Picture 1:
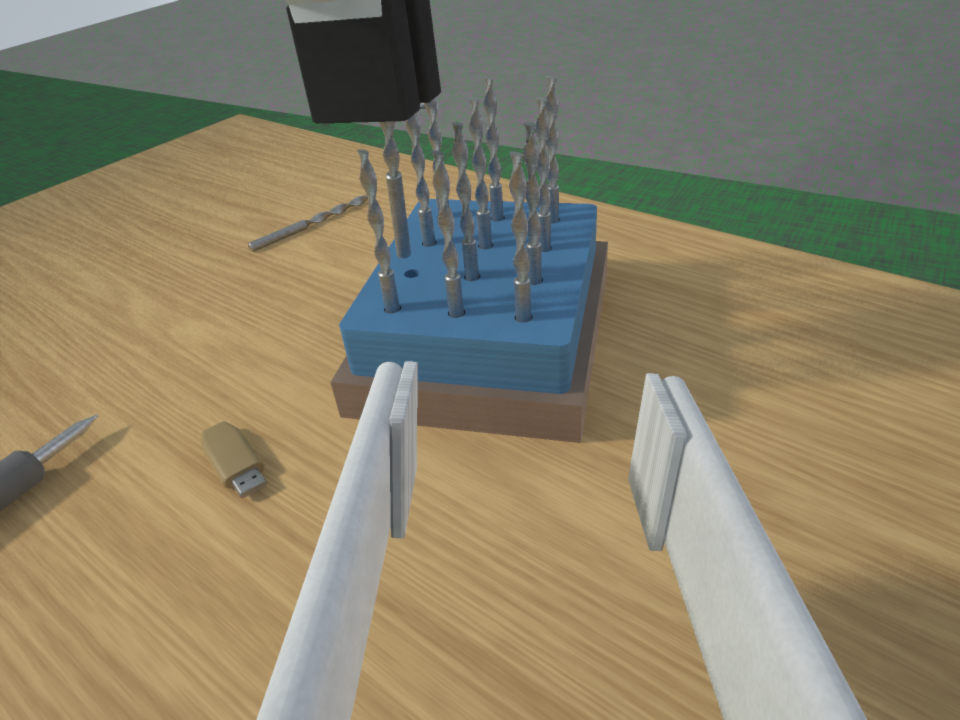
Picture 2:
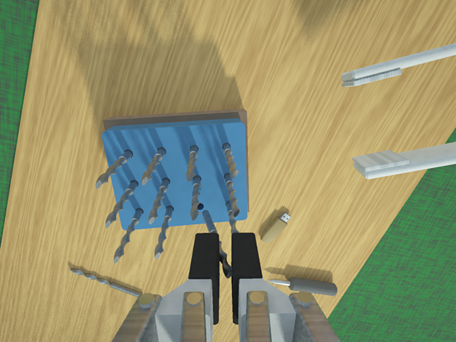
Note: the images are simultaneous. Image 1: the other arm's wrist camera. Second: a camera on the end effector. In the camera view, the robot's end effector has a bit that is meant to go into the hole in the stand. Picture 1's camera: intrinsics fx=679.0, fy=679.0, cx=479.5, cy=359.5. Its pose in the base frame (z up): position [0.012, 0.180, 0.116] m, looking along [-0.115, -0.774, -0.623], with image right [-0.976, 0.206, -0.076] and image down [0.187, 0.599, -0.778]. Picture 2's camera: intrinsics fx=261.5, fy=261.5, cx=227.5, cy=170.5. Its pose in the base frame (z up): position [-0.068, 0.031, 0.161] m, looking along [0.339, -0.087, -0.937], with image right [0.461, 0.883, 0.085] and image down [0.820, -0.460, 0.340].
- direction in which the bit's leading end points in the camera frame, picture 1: [0.02, 0.66, 0.75]
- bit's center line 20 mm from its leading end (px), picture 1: [397, 201]
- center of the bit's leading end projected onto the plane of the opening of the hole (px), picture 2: [205, 206]
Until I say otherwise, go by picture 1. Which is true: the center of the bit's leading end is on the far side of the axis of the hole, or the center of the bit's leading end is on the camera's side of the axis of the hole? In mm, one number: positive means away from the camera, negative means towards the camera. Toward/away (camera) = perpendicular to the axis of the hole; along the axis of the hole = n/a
-3.3
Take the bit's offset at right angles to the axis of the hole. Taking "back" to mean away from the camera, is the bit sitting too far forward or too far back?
too far forward
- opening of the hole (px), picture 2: [199, 206]
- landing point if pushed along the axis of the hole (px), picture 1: [408, 279]
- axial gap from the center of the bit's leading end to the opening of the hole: 9.1 mm
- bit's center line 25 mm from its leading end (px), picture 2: [212, 230]
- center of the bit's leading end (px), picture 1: [404, 254]
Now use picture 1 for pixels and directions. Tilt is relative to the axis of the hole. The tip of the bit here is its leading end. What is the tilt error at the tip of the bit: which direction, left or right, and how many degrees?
Left, 2°
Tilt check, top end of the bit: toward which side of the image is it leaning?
Right
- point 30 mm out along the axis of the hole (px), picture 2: [199, 231]
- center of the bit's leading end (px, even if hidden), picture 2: [205, 212]
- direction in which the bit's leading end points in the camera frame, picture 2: [-0.24, -0.23, 0.94]
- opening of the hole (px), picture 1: [412, 273]
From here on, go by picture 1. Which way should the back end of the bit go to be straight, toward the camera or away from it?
Away from the camera, by 10°.
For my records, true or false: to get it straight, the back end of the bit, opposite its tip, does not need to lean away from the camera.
False
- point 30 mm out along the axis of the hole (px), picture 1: [398, 187]
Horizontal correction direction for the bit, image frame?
right
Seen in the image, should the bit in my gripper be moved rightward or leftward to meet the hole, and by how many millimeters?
Rightward, 1.6 mm
